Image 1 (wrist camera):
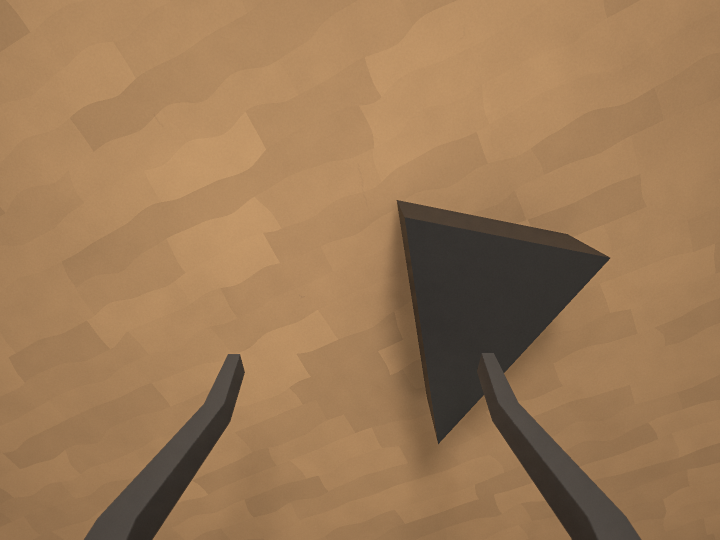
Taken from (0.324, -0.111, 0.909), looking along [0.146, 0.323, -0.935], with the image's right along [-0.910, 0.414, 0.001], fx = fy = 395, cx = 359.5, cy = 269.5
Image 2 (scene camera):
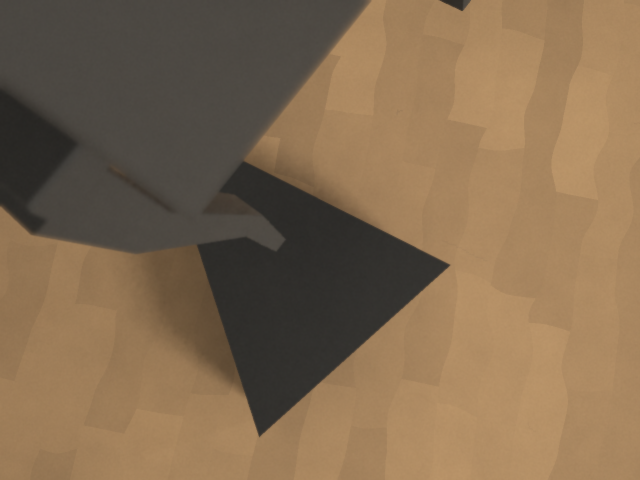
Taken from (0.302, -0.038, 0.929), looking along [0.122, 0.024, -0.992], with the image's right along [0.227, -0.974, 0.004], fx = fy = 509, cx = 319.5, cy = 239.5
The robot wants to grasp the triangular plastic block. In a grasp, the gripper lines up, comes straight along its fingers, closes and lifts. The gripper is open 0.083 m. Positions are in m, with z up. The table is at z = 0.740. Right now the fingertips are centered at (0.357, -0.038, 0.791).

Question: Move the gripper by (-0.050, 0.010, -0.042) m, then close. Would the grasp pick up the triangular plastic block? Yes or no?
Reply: Yes

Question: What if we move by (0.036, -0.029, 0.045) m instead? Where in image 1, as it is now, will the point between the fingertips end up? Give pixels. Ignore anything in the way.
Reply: (170, 433)

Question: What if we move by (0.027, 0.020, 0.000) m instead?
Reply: (317, 429)

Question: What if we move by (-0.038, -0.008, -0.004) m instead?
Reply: (454, 299)

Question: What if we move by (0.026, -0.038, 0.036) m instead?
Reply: (201, 365)

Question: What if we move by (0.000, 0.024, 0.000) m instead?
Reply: (388, 414)

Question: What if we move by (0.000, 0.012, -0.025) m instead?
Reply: (372, 352)

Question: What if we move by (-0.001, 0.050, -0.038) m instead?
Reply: (405, 397)
